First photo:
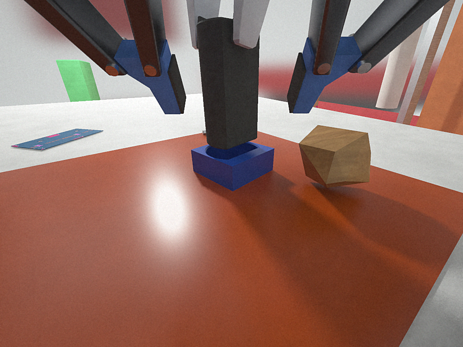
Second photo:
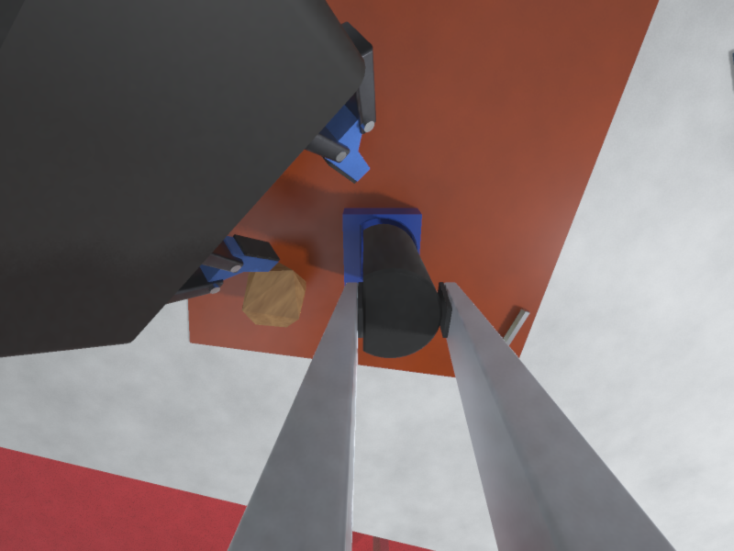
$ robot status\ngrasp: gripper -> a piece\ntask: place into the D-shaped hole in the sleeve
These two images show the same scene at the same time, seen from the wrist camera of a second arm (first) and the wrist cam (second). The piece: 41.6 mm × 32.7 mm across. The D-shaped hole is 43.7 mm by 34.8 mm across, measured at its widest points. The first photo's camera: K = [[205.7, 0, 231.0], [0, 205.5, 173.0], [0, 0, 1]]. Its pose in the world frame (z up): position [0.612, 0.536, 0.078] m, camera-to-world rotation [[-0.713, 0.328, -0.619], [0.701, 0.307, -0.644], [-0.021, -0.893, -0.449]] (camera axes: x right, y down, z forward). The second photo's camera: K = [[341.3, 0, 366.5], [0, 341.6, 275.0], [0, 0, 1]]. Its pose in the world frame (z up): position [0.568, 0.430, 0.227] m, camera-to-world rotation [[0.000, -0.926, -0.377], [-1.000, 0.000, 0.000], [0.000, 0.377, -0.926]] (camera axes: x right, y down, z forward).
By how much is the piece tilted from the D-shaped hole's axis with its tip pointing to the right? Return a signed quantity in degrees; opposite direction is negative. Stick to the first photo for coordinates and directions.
+1
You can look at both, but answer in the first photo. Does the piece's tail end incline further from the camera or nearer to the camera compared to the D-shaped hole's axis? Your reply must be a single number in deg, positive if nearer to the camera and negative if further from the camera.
0
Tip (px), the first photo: (232, 141)
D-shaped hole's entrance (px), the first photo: (232, 149)
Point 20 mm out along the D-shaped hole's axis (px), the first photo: (232, 124)
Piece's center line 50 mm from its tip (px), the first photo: (230, 72)
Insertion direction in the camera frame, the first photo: [0.02, 0.89, 0.45]
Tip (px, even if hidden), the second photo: (382, 256)
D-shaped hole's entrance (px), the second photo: (381, 252)
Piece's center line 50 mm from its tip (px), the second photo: (387, 288)
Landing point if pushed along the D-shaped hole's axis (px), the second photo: (382, 253)
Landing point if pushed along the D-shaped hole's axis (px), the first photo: (232, 148)
